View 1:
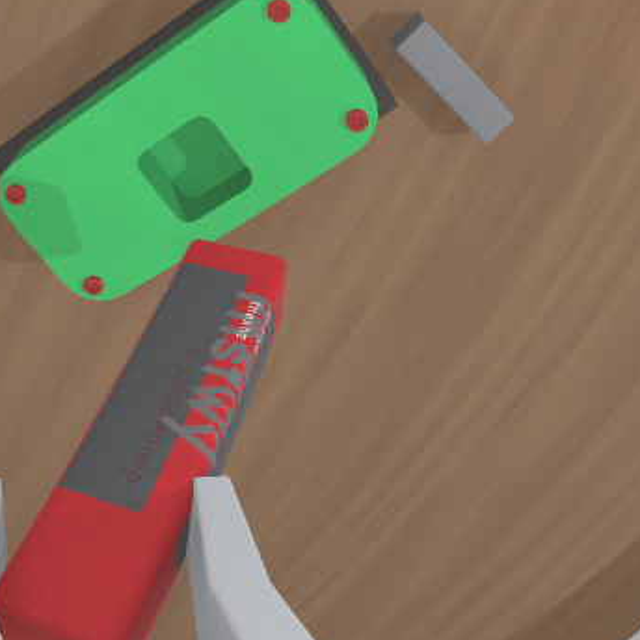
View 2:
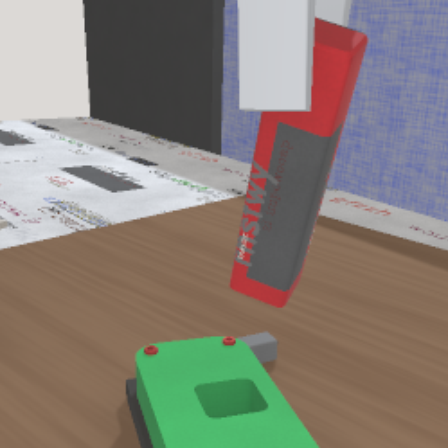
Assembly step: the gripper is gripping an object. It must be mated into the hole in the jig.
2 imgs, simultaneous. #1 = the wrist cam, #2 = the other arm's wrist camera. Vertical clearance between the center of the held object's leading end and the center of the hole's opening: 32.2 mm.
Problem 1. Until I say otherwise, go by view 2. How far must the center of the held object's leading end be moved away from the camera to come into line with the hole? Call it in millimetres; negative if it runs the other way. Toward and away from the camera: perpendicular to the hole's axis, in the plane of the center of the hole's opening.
-7.6
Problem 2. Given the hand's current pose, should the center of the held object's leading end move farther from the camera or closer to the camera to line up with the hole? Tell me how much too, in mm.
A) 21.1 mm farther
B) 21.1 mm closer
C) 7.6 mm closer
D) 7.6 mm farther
C
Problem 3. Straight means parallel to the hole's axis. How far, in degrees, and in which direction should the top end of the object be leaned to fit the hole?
7° to the left
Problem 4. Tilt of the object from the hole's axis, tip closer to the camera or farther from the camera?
farther
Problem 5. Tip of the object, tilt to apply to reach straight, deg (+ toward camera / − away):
17°
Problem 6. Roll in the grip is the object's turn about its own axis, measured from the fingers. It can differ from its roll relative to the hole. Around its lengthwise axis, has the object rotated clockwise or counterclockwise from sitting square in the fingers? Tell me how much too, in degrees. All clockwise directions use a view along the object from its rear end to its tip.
4° counterclockwise
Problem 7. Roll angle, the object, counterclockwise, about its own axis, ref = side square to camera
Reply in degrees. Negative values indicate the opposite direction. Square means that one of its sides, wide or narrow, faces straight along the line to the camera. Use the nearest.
-13
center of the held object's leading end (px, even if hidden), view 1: (237, 281)
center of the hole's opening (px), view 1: (194, 170)
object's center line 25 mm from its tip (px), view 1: (185, 395)
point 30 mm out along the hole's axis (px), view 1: (179, 243)
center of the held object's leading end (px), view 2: (265, 283)
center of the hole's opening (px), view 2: (230, 397)
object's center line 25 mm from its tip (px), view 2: (283, 207)
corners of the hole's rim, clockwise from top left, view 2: (191, 385), (250, 377), (271, 409), (208, 419)
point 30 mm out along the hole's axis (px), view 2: (234, 300)
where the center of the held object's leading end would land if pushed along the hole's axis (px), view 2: (259, 384)
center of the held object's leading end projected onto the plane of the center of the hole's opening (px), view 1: (242, 198)
